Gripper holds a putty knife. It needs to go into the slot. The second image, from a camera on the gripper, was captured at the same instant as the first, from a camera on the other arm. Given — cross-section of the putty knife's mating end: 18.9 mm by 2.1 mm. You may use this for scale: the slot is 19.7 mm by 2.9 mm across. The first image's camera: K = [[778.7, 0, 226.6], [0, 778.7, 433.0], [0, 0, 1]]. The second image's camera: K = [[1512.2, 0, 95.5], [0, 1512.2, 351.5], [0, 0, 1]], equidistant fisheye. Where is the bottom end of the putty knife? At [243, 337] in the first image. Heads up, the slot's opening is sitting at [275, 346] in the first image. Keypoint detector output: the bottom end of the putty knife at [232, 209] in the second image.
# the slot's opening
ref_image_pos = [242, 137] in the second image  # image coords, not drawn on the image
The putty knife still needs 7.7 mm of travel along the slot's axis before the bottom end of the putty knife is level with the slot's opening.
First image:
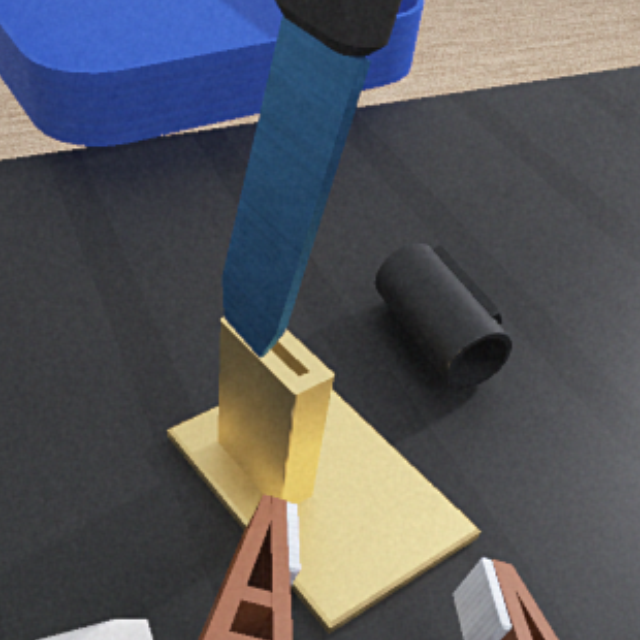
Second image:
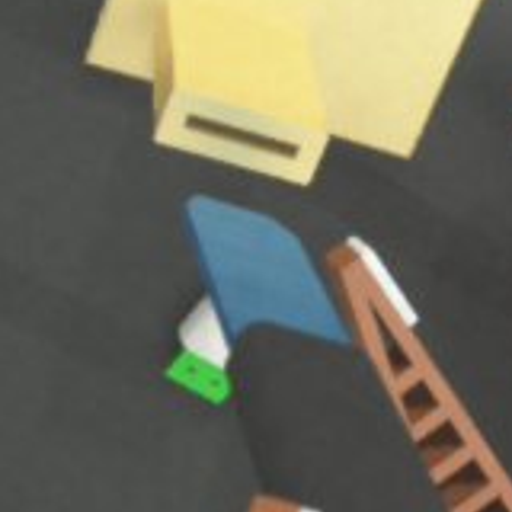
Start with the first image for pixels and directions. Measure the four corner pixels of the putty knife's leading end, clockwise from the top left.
[224, 318], [228, 317], [263, 357], [259, 358]

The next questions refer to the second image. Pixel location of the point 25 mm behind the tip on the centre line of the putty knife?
[257, 268]

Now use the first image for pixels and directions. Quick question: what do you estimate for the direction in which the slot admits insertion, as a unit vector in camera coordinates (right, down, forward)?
[-0.03, 0.66, 0.75]

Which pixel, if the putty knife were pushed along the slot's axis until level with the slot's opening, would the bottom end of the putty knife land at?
[241, 366]

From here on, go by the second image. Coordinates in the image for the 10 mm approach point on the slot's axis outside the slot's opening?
[246, 166]

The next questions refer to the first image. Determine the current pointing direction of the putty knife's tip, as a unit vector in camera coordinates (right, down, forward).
[-0.20, 0.70, 0.68]

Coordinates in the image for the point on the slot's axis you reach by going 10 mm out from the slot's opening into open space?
[279, 308]

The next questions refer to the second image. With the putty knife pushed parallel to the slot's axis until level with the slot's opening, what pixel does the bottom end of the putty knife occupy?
[229, 185]

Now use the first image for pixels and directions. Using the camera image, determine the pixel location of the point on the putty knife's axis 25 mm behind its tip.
[274, 223]

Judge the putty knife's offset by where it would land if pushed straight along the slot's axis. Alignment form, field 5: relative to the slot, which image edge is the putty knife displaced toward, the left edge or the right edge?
Left edge

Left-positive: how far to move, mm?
-6.6 mm

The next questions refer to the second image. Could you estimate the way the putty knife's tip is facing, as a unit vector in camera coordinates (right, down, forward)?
[-0.07, -0.44, 0.90]

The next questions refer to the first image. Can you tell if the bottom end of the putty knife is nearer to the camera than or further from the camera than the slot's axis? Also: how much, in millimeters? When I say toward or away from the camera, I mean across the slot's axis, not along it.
6.6 mm nearer

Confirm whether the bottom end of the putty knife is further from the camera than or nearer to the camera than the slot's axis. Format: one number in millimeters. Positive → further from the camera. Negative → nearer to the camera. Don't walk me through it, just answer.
-6.6

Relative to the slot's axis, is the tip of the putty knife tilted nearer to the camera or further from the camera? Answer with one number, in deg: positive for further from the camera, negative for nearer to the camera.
-5

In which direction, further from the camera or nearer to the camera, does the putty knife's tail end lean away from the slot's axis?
Further

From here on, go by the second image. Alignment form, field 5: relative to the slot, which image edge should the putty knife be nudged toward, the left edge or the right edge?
Right edge

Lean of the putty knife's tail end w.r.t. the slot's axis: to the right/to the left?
Right
